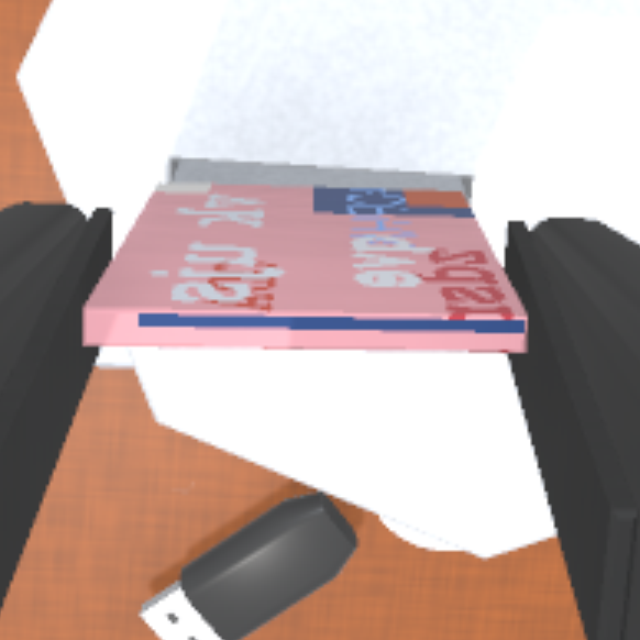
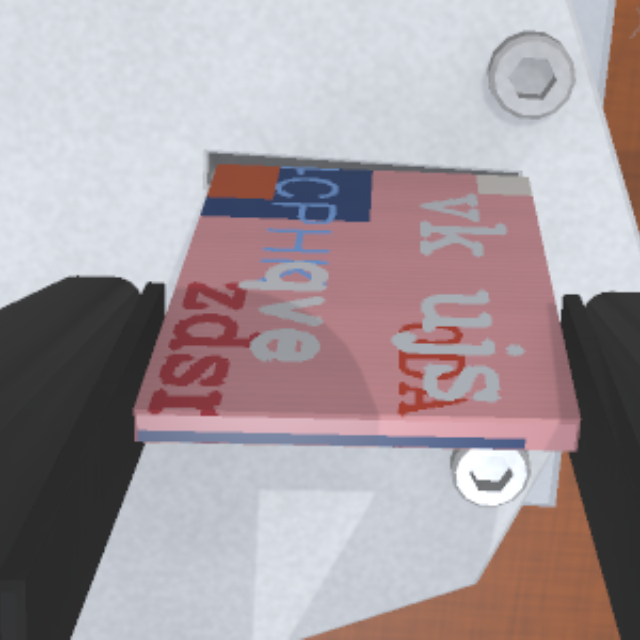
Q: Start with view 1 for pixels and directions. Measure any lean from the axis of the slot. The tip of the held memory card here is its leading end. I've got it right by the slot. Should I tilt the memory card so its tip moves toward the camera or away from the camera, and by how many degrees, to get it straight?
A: Tip toward the camera, 7°
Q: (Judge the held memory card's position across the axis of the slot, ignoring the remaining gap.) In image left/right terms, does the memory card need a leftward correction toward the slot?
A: No
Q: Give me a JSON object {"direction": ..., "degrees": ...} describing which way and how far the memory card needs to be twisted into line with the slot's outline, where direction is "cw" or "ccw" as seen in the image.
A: {"direction": "cw", "degrees": 2}
